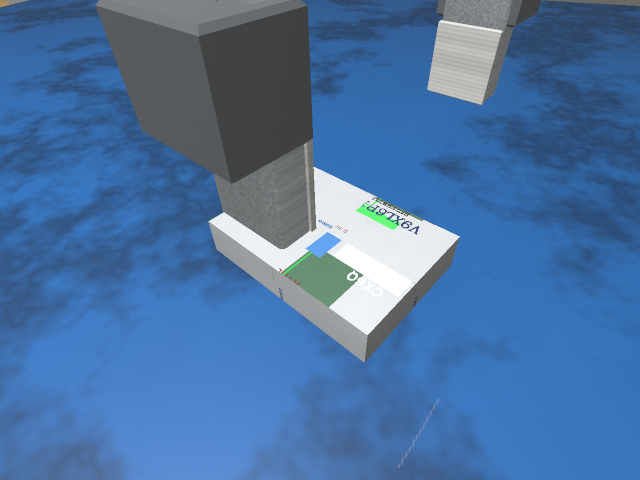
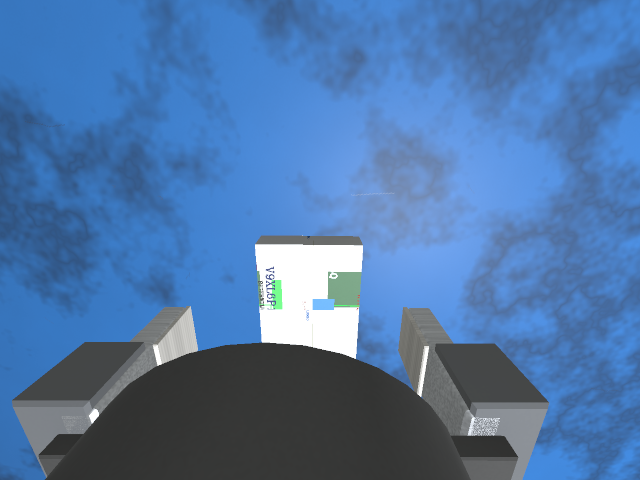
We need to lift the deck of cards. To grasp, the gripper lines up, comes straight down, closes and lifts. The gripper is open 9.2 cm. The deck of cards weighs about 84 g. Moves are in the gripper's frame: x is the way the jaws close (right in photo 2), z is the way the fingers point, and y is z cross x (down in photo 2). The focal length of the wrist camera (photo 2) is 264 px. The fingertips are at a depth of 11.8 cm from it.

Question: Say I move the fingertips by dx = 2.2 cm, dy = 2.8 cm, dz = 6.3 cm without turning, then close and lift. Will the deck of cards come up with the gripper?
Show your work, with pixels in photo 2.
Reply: Open fingertips: [271, 305] and [401, 306]
Their height above the table: 0.3 cm
Way in: a finger hits the deck of cards at [264, 303].
Answer: No

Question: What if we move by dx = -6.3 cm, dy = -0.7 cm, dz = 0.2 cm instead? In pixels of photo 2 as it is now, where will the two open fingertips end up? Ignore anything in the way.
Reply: [53, 311] and [258, 312]

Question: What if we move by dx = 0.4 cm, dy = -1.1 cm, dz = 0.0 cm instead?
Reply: [201, 306] and [412, 307]

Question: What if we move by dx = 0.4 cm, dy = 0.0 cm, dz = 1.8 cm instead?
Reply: [219, 306] and [398, 306]

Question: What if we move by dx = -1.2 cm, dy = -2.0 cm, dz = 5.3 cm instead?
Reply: [208, 246] and [358, 247]

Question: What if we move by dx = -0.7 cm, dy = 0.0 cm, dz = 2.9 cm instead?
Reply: [206, 296] and [372, 296]

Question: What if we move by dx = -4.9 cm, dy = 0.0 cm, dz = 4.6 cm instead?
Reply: [150, 280] and [299, 281]
